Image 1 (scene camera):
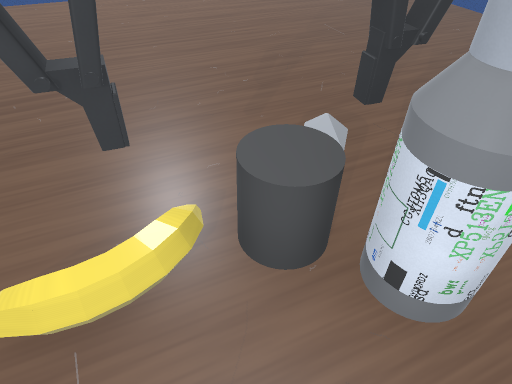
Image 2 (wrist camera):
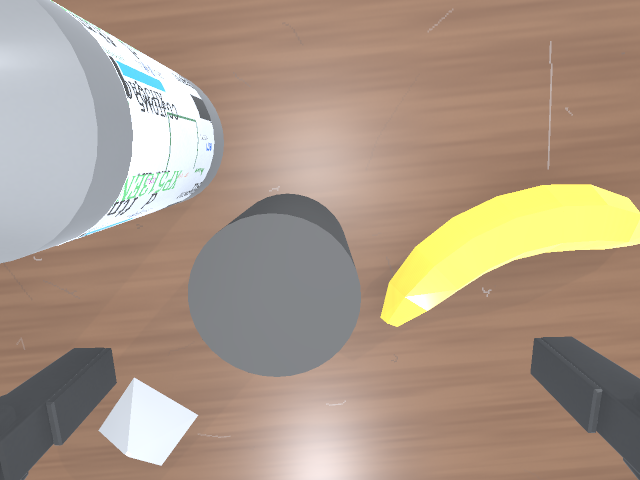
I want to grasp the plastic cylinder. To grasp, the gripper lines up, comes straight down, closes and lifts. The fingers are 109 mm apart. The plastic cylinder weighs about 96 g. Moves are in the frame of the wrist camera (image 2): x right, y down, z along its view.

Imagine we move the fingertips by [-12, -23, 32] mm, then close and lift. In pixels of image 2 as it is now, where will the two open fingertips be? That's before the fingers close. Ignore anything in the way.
[130, 269] and [445, 262]

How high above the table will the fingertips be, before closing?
31 mm

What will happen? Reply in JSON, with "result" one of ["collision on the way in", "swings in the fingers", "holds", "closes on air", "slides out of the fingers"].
{"result": "holds"}

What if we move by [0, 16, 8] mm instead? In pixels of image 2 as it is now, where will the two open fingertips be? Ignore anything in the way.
[130, 413] and [515, 405]

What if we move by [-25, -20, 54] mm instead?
[124, 270] and [394, 264]

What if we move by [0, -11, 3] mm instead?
[121, 322] and [524, 312]

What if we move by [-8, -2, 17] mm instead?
[117, 341] and [473, 333]
